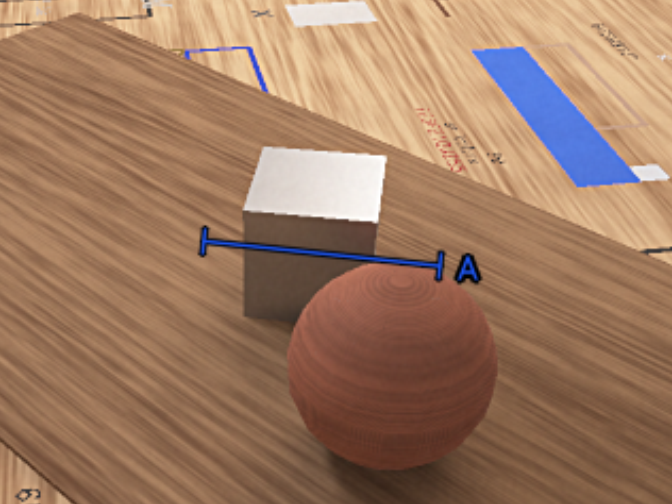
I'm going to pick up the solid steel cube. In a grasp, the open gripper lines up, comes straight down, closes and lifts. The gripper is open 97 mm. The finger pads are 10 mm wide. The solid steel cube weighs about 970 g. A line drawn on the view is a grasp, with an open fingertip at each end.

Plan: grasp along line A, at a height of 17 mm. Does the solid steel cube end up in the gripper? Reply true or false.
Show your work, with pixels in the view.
Open fingertips: (203, 241) and (439, 265)
Way in: clear.
The fingers overlap it by 33 mm from their tips.
Width at the pads: 49 mm
Once gripped, the pads press on it head-on.
Weight: about 970 g
Center of mass: (314, 236), 1 mm horizontally from the middle of where it's gripped
The pads can hold that.
Answer: true
